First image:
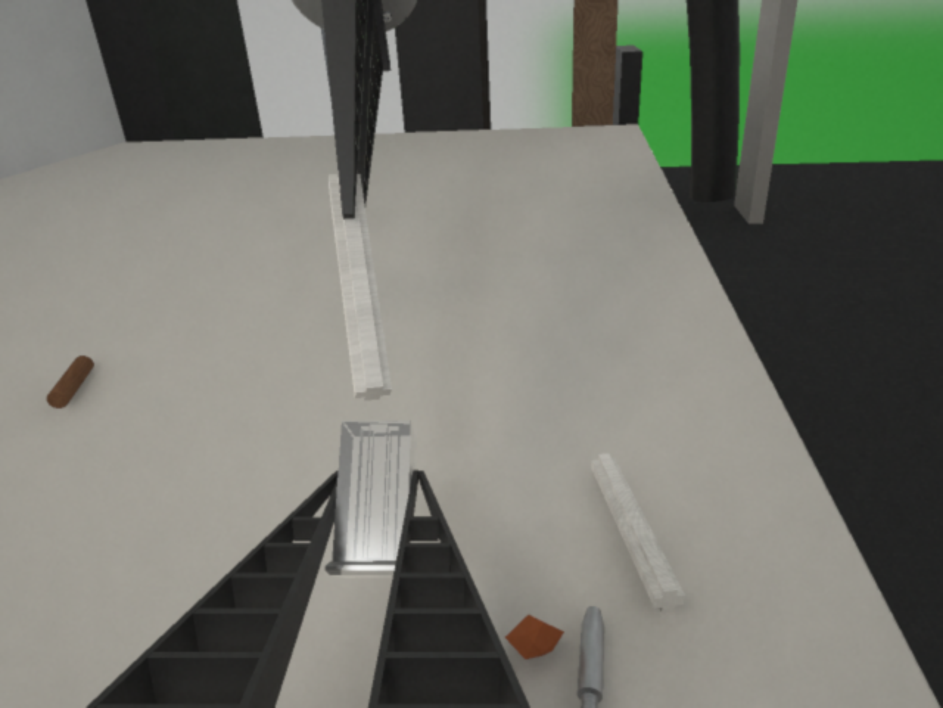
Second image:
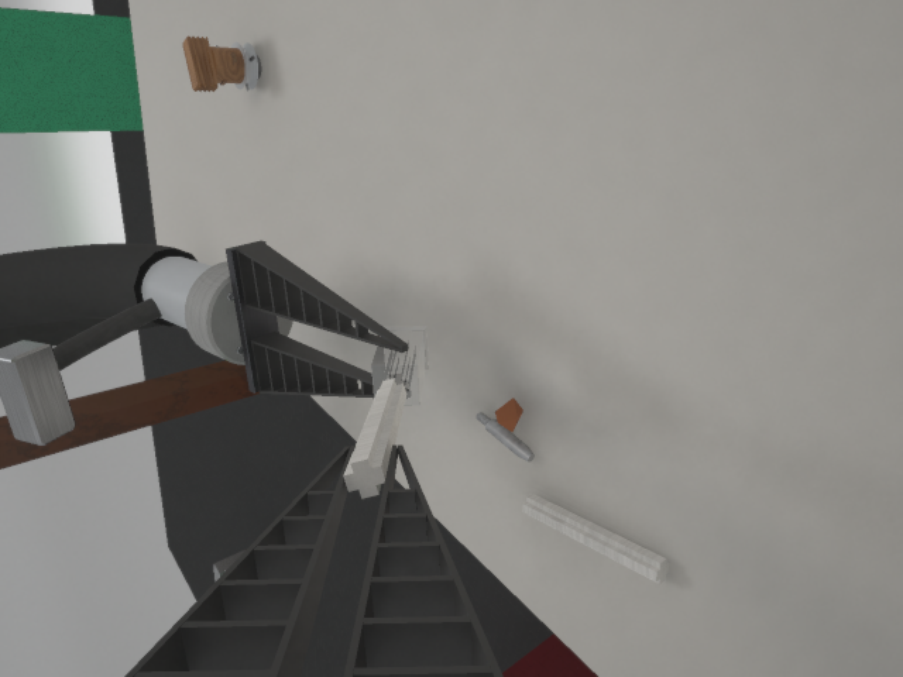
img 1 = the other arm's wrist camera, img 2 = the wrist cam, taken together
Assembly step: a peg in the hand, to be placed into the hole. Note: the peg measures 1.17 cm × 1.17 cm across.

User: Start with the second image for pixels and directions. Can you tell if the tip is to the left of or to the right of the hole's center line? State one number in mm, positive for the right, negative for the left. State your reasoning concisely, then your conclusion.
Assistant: Tip at [392, 392], hole at [395, 386]
Gap along the axis ≈ 11.7 mm
Pushed straight in, it lands at [395, 380]
Its miss has a component of 2.0 px to the left
Scale that way ≈ 2.2 px/mm
Offset = 2.0 / 2.2 = 0.9 mm
Answer: -0.9

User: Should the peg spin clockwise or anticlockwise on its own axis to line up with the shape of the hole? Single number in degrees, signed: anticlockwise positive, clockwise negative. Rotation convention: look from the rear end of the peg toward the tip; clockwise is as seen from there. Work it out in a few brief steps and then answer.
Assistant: Across its tip, its midline runs from [379, 395] to [405, 388]
Matched to the hole, that would run from [378, 392] to [405, 391]
So it's rolled about 13° anticlockwise
Answer: -13

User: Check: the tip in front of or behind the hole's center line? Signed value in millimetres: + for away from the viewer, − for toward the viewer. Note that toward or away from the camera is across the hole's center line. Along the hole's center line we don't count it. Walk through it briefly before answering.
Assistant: The second image: tip at [392, 392], hole at [395, 386]
The first image: tip at [373, 393], hole at [380, 428]
Let g be the gap along the axis, d the offset away from the second image's camera, and s the offset to the right in the second image
s ≈ -0.9 mm
In the second image it looks 2.9 mm out along the axis: 0.47 g + 0.89 d = 2.9
In the first image it looks 11.3 mm out along the axis: 0.97 g + 0.1 d - 0.22 s = 11.3
Solving: g = 11.7 mm, d = -2.9 mm
Answer: -2.9

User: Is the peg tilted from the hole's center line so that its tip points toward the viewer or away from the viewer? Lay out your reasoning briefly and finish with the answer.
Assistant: If it were straight, the peg would be seen about 28° from end-on
It's seen about 18° from end-on
Its rear end leans 28 - 18 = 10° toward the viewer, so its tip points away from the viewer
Answer: away

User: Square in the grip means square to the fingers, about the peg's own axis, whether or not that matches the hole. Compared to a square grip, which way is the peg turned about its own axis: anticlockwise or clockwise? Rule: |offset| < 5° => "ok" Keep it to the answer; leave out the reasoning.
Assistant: anticlockwise
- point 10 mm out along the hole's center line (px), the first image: [382, 398]
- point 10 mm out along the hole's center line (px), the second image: [393, 396]
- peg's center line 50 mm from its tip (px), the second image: [379, 433]
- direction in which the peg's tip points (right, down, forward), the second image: [0.01, -0.20, 0.98]
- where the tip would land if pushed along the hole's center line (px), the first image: [371, 428]

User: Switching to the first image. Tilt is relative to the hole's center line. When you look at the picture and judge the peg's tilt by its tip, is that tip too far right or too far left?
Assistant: The tip is too far right.

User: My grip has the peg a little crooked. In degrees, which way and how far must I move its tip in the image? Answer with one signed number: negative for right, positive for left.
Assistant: 10°
